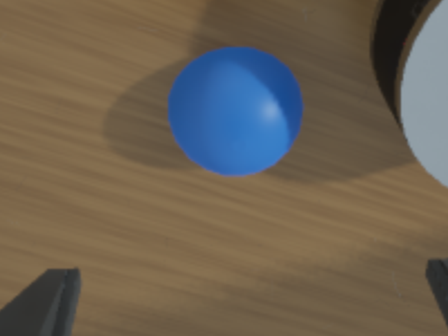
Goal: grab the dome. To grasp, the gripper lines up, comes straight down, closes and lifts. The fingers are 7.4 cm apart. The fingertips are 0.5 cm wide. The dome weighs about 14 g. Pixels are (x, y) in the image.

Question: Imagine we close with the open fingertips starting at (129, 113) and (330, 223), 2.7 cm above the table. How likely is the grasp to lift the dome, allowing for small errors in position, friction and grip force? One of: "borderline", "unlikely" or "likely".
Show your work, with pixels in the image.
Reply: Way in: clear.
Between the pads: nothing. They close 0.5 cm short of it.
Answer: unlikely
